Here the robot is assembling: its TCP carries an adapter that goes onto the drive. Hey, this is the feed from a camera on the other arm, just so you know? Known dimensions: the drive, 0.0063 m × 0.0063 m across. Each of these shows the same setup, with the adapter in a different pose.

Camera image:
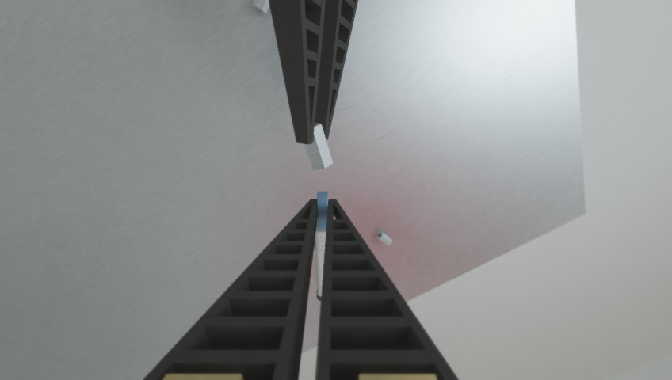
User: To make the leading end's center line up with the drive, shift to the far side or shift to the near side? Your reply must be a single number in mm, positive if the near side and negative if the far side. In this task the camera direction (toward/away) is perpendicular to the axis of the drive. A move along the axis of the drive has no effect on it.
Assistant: 3.6
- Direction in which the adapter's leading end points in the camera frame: [0.27, 0.87, 0.41]

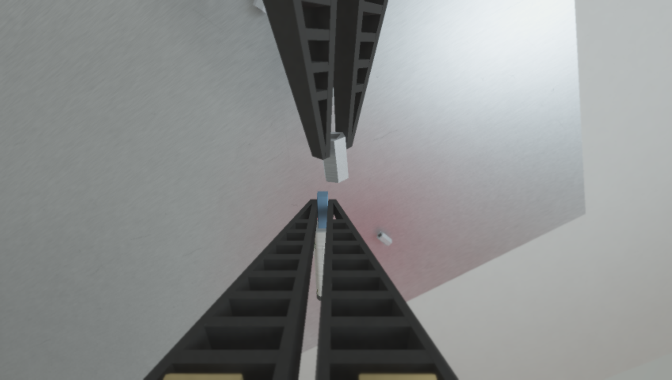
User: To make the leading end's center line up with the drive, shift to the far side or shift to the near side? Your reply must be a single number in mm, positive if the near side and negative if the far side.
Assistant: -7.5
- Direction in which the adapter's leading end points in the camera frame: [0.10, 0.84, 0.53]

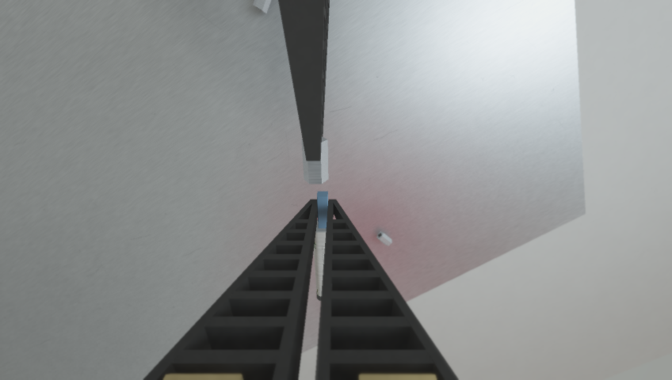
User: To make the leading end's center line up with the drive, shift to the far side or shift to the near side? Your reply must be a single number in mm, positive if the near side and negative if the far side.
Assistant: -2.5
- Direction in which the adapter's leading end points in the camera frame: [0.00, 0.89, 0.46]

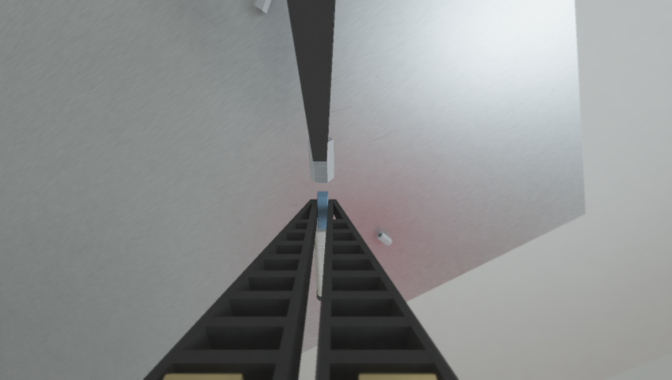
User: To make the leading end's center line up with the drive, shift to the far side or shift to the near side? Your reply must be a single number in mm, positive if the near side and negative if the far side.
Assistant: 0.0
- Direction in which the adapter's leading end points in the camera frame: [0.00, 0.87, 0.50]
